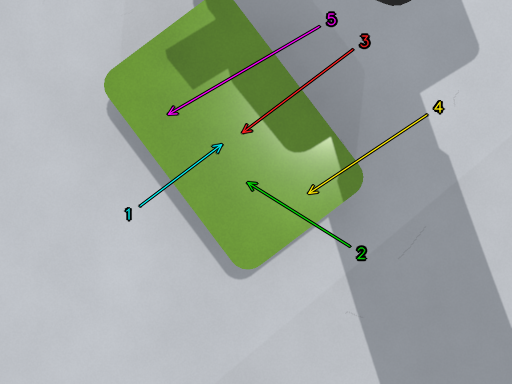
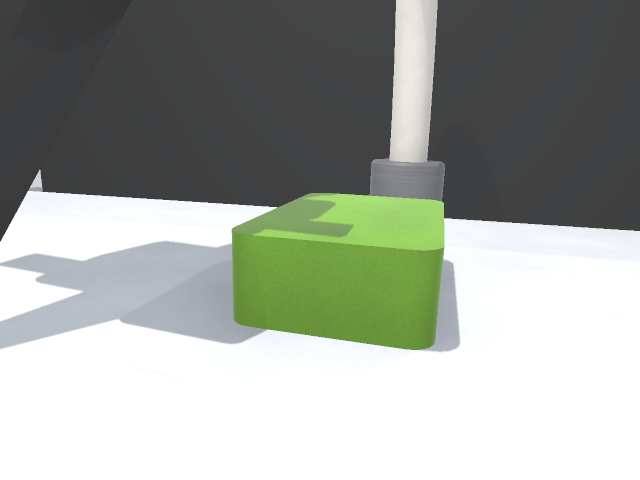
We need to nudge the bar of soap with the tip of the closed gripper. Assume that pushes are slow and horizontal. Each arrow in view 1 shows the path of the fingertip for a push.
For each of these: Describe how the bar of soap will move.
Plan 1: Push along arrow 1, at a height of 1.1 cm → It slides along with almost no turn.
